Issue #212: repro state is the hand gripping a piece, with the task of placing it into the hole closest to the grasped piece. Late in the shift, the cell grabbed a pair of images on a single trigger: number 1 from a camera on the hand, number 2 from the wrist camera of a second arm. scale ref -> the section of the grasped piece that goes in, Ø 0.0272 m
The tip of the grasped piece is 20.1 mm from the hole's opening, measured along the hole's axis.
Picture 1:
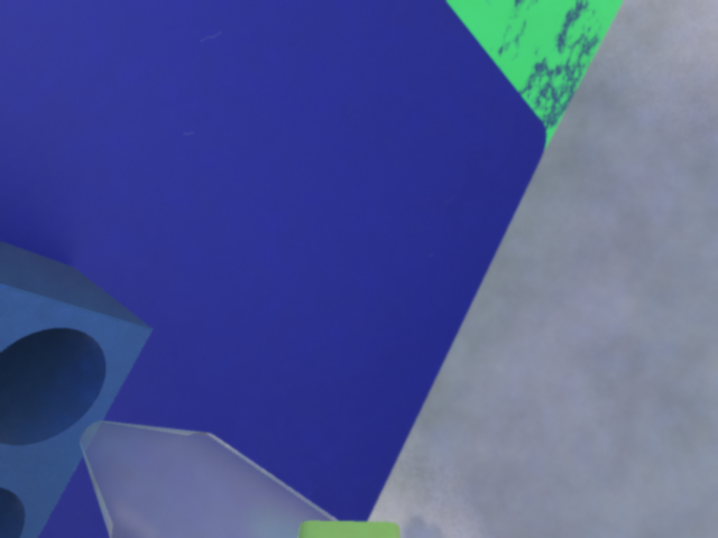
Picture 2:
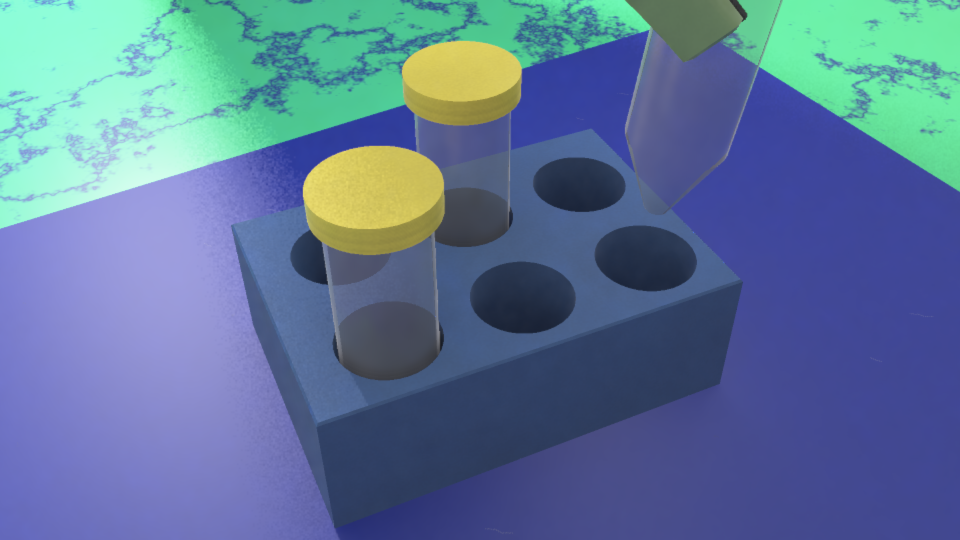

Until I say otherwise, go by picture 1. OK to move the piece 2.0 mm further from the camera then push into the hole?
Not yet. That move goes the wrong way. Tilt the piece's back end 6 deg to the left and 5 deg nearer to the camera, pivoting on its tip. Shift the piece 2.0 mm nearer to the camera. Then slide it straight in.
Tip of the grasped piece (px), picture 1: x=94, y=435
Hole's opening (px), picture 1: x=44, y=387
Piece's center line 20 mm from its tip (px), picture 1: x=157, y=484
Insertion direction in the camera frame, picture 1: [-0.73, -0.37, 0.58]
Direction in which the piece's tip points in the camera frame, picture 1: [-0.81, -0.36, 0.47]
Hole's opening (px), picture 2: x=645, y=257
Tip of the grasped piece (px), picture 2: x=655, y=206
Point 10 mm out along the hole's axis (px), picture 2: x=649, y=230
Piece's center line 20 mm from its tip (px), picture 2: x=672, y=150
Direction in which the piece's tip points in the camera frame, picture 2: [-0.09, 0.68, 0.73]
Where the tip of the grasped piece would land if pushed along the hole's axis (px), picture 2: x=648, y=261
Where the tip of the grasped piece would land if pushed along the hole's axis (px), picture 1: x=51, y=389
